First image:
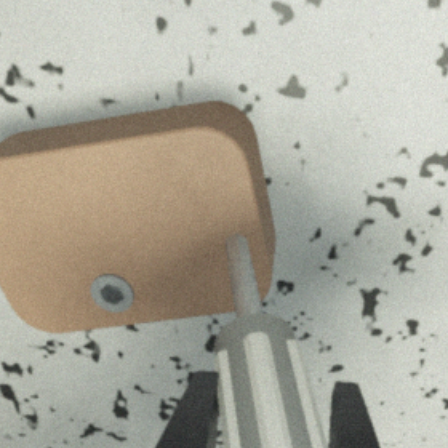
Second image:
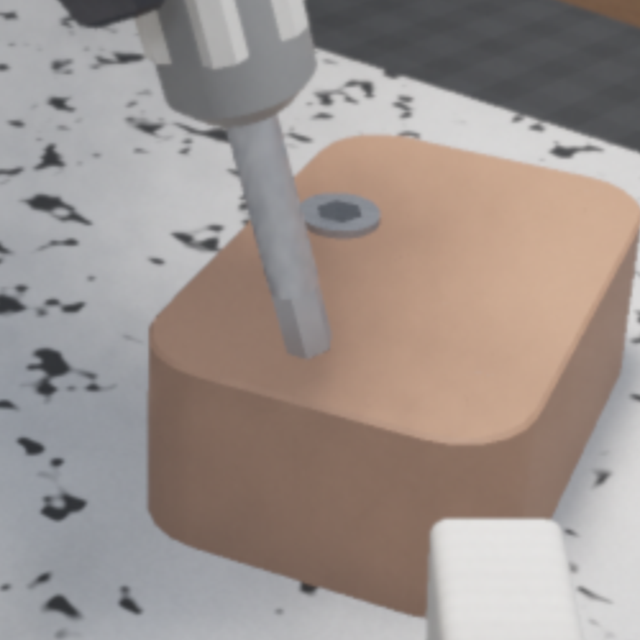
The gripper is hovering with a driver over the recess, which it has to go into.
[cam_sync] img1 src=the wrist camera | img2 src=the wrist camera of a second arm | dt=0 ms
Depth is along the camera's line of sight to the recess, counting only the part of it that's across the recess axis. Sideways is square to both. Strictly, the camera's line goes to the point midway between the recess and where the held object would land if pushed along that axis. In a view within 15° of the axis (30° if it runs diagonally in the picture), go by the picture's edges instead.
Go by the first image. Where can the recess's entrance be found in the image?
[111, 294]
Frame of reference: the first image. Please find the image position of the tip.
[235, 242]
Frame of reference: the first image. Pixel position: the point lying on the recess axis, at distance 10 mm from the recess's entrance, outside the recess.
[102, 312]
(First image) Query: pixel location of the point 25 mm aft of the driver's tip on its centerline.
[247, 300]
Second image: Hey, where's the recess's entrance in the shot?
[339, 211]
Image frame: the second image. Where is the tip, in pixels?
[310, 346]
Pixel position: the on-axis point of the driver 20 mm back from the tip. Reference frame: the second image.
[277, 218]
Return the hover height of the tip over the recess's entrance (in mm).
2.3
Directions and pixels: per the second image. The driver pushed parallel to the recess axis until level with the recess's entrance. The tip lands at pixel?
[309, 361]
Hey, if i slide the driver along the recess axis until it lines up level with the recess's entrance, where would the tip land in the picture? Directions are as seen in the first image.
[236, 238]
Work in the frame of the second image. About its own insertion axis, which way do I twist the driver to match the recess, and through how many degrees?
Counterclockwise, through 14 degrees.
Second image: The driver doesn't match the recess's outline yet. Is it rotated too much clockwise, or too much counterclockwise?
It's rotated too much clockwise.
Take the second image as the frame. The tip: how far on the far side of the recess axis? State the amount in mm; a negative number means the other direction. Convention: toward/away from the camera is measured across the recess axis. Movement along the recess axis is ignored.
-42.6
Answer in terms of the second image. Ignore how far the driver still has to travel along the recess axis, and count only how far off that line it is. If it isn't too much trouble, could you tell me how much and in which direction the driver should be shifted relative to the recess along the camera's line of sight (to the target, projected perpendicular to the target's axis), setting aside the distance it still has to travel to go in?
42.6 mm away from the camera
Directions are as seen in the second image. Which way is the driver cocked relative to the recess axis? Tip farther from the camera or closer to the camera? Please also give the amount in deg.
5° farther
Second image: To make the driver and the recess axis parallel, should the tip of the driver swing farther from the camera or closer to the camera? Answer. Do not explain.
closer
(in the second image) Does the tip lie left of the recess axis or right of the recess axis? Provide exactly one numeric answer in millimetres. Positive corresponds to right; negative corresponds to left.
-3.0
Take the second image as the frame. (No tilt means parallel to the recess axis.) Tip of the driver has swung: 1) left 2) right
2
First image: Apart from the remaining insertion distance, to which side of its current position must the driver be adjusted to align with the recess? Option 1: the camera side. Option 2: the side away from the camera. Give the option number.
2
